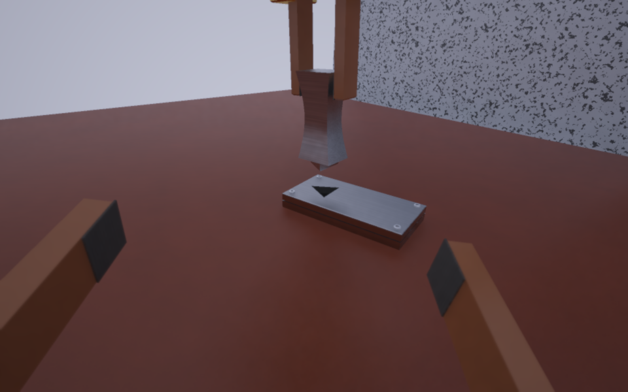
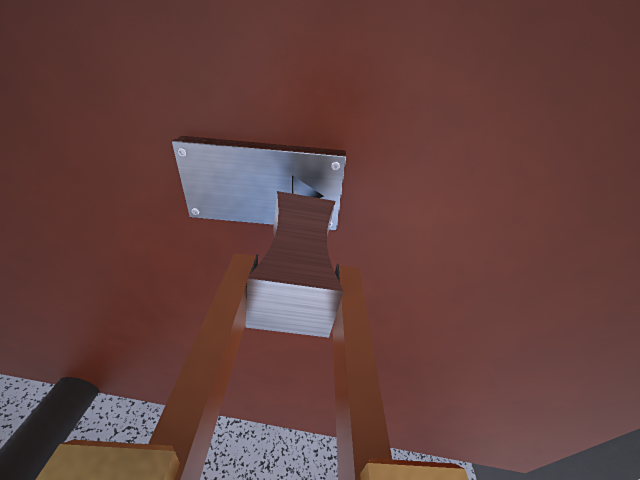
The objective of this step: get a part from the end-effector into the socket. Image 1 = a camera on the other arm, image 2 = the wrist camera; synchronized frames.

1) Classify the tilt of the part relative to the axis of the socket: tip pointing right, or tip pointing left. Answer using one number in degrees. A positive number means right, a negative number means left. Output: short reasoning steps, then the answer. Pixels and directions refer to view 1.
Tip at [322, 165]
50 mm back along its center line: [323, 100]
If it were straight, that would be at [325, 100]
The difference has a component of 2.6 px left
At about 1.39 px/mm, that's 2.6 / 1.39 = 1.9 mm
Its back end leans asin(1.9 / 50) = 2° that way, so its tip points right
So: +2

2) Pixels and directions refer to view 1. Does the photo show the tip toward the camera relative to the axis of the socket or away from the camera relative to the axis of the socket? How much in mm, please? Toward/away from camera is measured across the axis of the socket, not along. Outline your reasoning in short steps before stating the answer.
View 1: tip at [322, 165], socket at [324, 190]
View 2: tip at [304, 210], socket at [302, 194]
Let g be the gap along the axis, d the offset away from view 1's camera, and s the offset to the right in view 1
s ≈ -2.4 mm
In view 1 it looks 19.1 mm out along the axis: 0.91 g + 0.42 d = 19.1
In view 2 it looks 2.8 mm across the axis (right is positive): 0.68 d - 0.73 s = 2.8
Solving: g = 20.3 mm, d = 1.5 mm
So: Away, 1.5 mm

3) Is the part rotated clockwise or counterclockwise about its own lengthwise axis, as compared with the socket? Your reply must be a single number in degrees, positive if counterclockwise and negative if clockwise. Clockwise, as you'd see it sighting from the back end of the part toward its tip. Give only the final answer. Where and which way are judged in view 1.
-6

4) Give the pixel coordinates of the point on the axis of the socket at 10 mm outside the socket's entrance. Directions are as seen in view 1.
[325, 178]

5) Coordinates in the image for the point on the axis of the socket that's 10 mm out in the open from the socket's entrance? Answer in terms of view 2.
[300, 201]

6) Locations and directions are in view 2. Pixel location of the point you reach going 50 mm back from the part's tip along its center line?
[296, 270]

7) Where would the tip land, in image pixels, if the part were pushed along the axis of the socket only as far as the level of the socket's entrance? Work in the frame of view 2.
[307, 194]

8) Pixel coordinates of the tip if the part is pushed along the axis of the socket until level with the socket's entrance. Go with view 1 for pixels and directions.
[321, 189]
